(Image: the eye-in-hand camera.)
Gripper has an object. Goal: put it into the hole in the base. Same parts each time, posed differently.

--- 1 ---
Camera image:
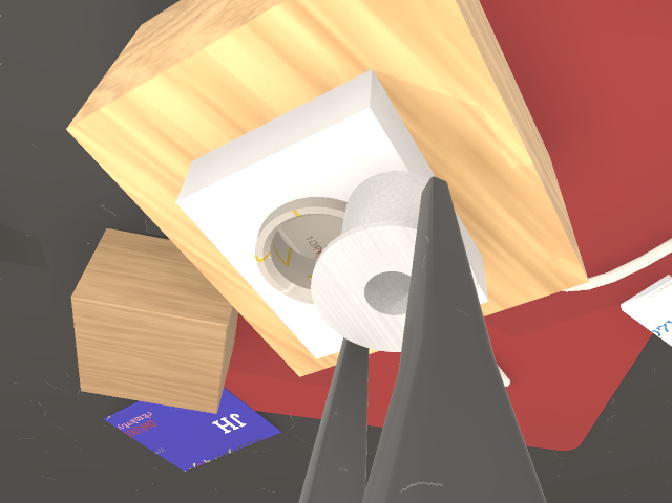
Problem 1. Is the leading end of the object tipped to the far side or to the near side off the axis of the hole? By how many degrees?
far side, 3°

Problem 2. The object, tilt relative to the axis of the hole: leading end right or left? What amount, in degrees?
right, 3°

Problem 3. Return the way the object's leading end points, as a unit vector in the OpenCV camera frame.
[0.11, -0.61, 0.79]

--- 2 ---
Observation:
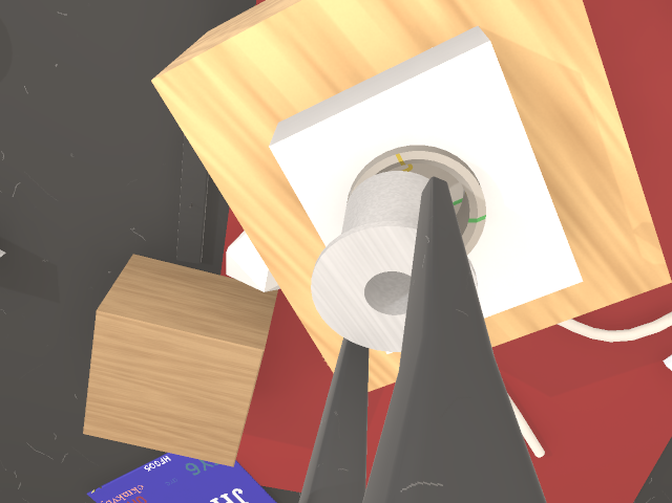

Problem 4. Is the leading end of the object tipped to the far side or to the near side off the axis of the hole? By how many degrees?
near side, 9°

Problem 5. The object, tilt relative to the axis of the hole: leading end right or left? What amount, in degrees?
right, 5°

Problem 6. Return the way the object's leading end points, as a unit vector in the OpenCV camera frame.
[0.11, -0.61, 0.79]
